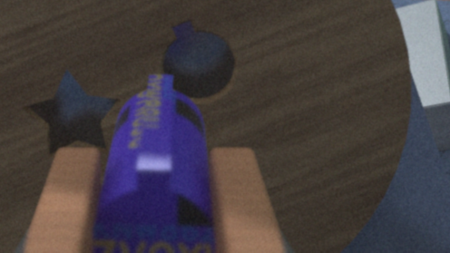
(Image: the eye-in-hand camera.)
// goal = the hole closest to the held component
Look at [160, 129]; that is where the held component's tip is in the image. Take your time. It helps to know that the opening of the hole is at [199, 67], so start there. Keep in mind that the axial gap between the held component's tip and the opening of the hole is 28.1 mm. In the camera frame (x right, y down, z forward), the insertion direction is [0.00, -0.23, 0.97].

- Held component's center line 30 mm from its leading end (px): [154, 215]
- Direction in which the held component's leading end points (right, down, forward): [0.03, -0.24, 0.97]
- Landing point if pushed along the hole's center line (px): [159, 81]

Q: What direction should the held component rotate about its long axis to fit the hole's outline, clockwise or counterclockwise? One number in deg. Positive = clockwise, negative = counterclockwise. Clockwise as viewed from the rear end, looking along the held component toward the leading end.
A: -24

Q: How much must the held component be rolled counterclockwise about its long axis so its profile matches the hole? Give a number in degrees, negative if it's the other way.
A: +24

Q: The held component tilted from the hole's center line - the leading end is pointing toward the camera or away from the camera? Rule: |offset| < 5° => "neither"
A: neither

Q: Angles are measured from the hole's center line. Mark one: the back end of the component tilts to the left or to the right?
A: left

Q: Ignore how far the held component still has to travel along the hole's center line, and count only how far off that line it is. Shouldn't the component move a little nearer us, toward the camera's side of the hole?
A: Yes

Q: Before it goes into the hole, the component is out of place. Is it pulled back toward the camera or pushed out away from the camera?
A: Pushed out
